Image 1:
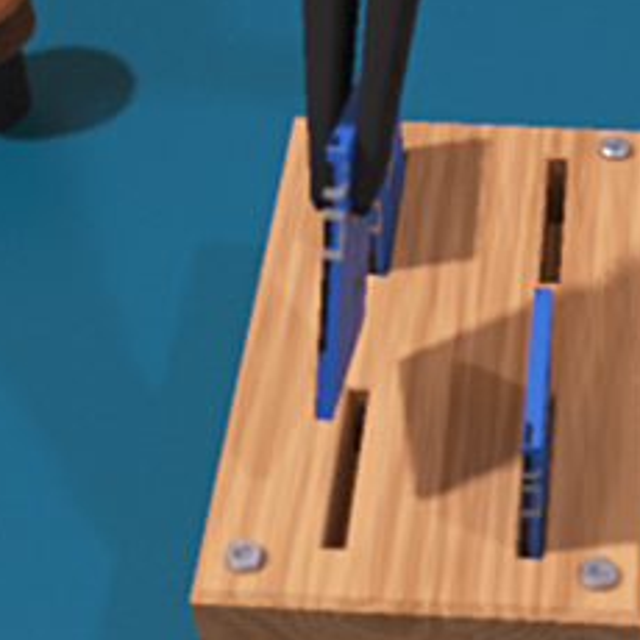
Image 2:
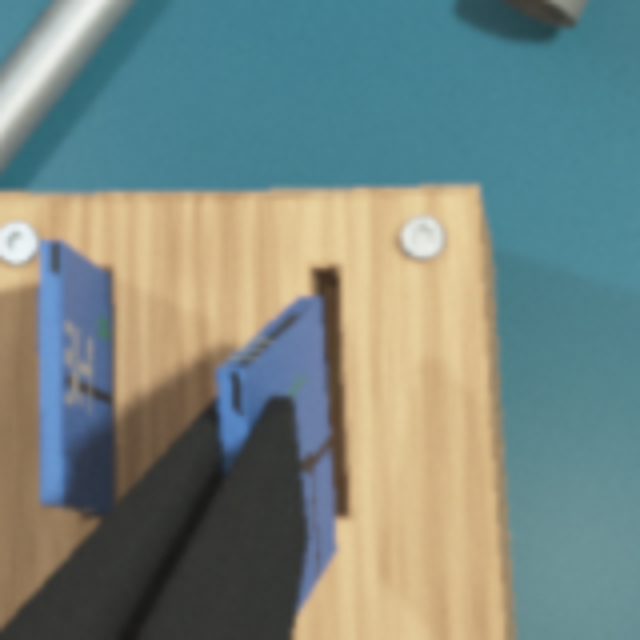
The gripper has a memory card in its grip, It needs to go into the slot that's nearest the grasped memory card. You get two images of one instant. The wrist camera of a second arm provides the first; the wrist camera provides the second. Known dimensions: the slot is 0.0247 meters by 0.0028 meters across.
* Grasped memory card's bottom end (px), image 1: [340, 368]
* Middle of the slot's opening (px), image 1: [346, 463]
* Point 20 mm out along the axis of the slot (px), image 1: [332, 349]
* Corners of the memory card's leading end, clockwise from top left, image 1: [347, 318], [364, 320], [333, 422], [314, 420]
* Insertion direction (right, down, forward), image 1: [-0.01, 0.63, 0.78]
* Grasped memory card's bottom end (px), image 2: [317, 424]
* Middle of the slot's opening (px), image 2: [328, 391]
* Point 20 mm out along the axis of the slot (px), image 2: [302, 369]
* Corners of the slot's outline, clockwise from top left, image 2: [309, 266], [338, 266], [348, 516], [319, 517]
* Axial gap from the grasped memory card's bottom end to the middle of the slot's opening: 12.2 mm
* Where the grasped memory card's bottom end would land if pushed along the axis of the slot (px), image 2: [332, 434]
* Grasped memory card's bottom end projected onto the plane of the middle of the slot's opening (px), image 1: [348, 436]
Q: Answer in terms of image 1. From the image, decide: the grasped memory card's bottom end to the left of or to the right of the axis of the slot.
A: Right
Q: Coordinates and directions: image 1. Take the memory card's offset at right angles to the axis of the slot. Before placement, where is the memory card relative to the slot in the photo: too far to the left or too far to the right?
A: It's too far to the right.
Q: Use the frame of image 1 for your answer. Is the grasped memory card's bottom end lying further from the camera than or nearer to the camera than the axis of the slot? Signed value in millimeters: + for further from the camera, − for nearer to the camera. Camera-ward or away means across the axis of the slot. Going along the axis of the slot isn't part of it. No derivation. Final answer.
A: 4.3
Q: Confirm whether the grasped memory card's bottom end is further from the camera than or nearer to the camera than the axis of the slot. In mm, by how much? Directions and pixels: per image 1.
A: Further, 4.3 mm
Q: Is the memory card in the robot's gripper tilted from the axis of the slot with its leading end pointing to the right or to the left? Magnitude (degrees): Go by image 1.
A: Left, 9°
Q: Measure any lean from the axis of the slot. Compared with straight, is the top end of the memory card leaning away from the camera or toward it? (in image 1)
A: Away
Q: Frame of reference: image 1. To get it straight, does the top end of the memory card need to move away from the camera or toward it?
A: Toward
